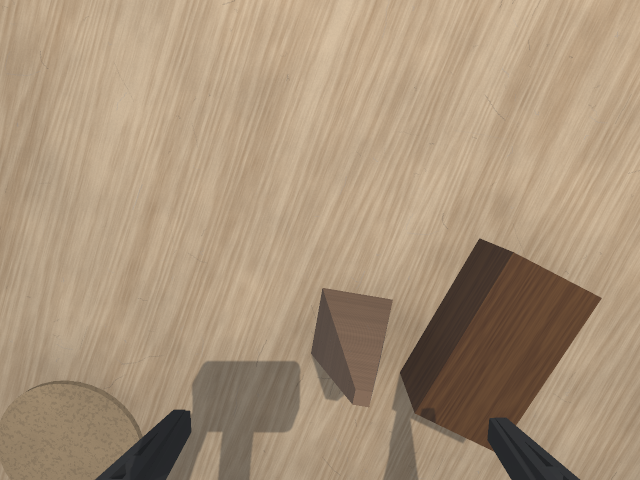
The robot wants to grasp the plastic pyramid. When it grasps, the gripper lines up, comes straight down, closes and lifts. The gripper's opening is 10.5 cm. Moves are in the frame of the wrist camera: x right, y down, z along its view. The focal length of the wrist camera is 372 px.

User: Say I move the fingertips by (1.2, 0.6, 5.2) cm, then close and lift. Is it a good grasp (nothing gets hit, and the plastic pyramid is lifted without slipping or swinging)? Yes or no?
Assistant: Yes

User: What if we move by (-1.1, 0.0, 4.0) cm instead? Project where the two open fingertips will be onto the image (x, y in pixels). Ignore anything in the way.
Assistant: (198, 378) and (425, 384)

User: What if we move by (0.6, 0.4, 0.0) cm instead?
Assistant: (208, 430) and (504, 438)

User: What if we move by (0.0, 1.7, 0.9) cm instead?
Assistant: (199, 453) and (476, 461)
